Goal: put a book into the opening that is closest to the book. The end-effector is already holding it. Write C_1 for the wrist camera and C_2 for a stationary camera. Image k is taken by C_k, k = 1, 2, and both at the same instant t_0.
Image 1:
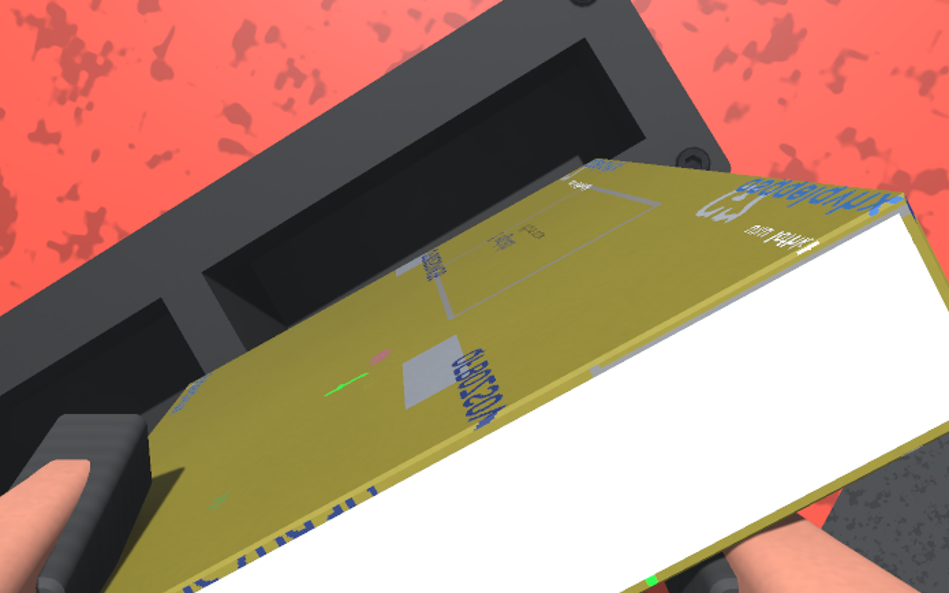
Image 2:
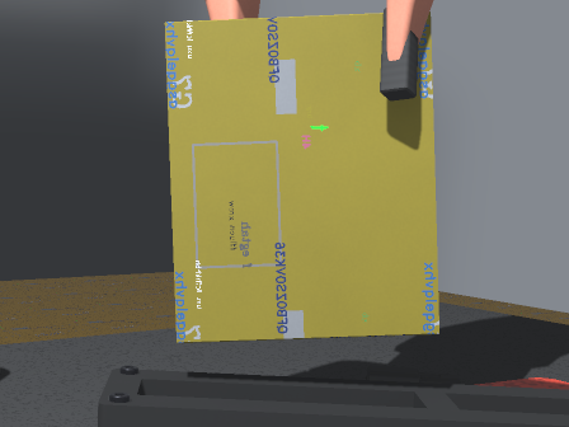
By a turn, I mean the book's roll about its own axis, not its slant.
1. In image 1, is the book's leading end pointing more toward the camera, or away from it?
away
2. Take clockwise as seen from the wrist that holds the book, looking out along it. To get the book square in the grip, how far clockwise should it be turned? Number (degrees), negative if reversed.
+29
